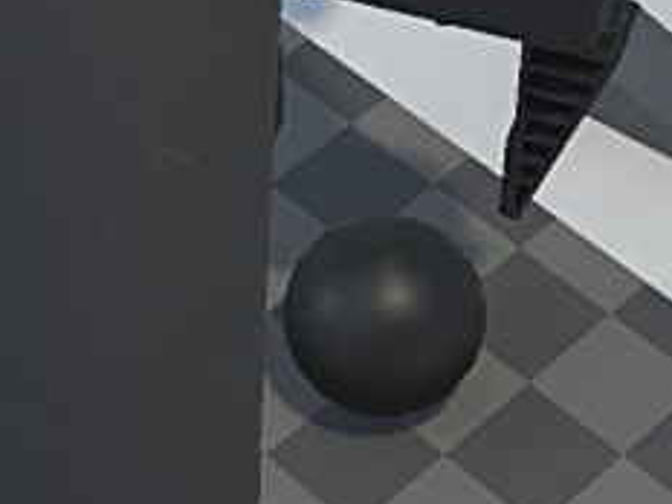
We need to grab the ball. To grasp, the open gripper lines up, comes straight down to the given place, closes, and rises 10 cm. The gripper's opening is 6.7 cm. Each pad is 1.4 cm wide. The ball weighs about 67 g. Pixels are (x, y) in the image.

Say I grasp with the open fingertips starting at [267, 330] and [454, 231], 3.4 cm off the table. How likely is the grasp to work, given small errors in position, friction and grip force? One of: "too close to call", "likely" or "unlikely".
likely
